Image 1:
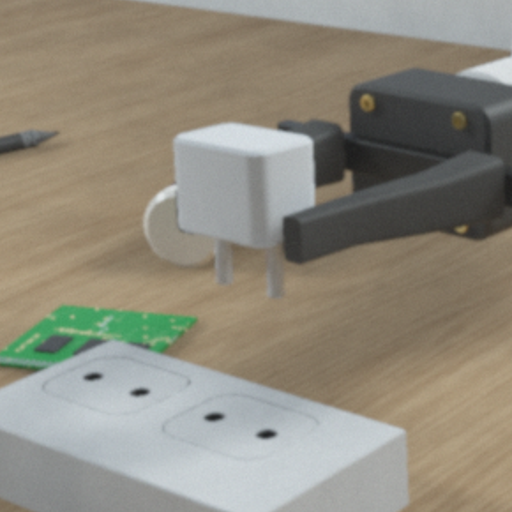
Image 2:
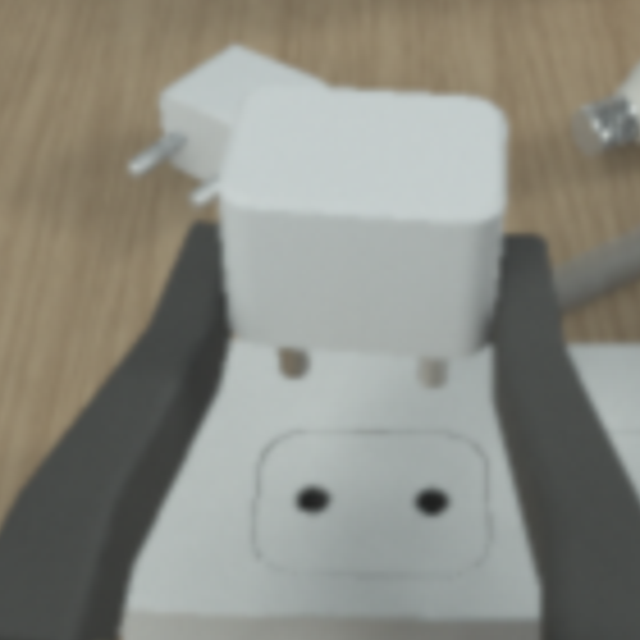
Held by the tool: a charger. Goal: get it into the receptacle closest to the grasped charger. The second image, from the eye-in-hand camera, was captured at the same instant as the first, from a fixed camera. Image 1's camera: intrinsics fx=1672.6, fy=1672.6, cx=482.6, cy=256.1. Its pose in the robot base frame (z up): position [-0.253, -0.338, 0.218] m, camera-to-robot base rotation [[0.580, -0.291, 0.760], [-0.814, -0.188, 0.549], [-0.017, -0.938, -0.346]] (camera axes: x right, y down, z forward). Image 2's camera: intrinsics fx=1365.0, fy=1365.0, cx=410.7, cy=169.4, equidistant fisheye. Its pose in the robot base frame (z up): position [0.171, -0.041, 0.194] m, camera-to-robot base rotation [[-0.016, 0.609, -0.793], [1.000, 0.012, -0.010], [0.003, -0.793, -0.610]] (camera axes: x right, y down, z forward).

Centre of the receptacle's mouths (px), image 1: (240, 425)
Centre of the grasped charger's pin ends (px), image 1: (250, 290)
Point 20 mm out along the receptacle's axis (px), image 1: (235, 356)
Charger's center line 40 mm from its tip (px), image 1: (242, 140)
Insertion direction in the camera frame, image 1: [0.02, 0.94, 0.35]
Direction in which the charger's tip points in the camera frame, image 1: [0.01, 0.96, 0.29]
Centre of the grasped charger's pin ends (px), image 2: (363, 374)
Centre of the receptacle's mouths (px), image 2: (372, 500)
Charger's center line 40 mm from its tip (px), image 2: (366, 150)
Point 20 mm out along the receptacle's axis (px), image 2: (369, 417)
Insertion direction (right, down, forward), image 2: [0.00, 0.79, 0.61]
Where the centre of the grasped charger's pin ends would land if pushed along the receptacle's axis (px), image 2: (368, 535)
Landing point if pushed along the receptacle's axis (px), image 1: (259, 416)

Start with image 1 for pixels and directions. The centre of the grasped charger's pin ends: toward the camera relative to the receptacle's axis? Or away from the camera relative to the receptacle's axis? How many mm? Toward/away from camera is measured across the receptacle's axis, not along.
Away, 4.7 mm

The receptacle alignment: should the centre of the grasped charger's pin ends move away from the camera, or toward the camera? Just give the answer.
Toward

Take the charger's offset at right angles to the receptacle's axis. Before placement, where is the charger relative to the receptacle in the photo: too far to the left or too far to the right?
It's too far to the right.

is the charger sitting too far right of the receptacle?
yes

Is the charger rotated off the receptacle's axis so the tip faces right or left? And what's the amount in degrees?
Left, 1.0 degrees

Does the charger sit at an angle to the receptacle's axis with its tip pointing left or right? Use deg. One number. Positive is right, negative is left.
-1.0

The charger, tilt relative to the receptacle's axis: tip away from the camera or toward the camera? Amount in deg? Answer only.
Toward, 3.5 degrees

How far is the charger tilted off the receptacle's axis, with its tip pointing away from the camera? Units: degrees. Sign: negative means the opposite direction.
-3.5
